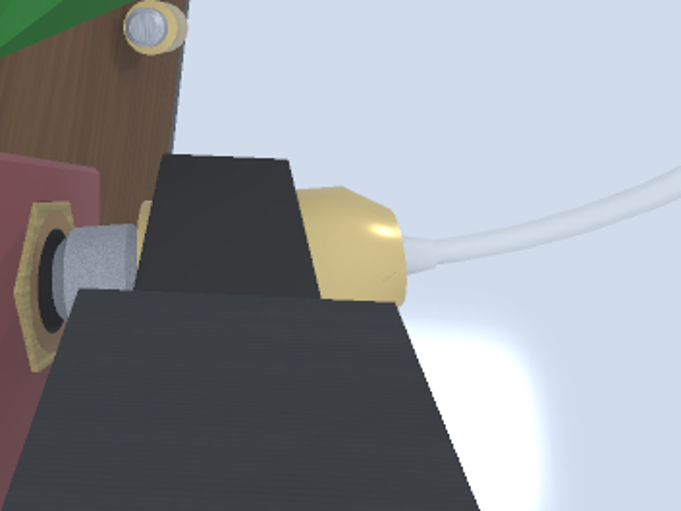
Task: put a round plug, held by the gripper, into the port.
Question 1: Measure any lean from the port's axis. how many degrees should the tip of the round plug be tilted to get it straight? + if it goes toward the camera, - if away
-2.0°

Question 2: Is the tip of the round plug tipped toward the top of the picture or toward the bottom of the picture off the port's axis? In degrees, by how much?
down, 3.3°

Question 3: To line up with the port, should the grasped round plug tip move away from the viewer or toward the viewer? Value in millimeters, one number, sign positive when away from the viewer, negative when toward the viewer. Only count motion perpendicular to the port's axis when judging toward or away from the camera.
+0.1
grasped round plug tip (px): [62, 280]
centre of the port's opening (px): [55, 279]
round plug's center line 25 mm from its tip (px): [218, 268]
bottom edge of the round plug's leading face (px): [63, 316]
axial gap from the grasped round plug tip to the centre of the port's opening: 1.2 mm
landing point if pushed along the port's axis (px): [55, 280]
